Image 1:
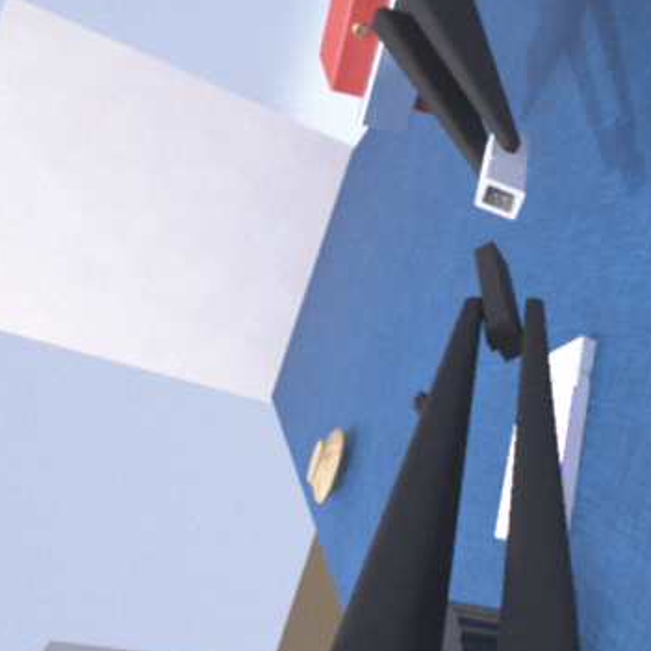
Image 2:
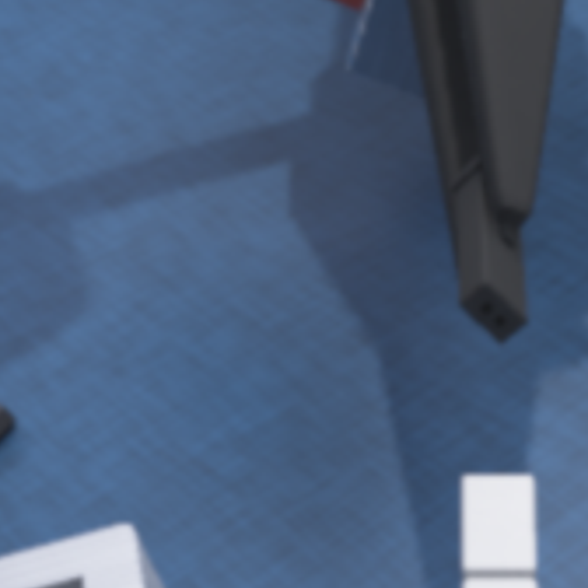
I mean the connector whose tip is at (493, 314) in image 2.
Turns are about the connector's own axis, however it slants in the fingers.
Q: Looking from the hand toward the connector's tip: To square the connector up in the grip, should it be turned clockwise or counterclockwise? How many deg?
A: clockwise, 25 degrees

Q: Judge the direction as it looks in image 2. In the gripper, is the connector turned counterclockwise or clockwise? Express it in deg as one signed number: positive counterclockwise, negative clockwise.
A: -25
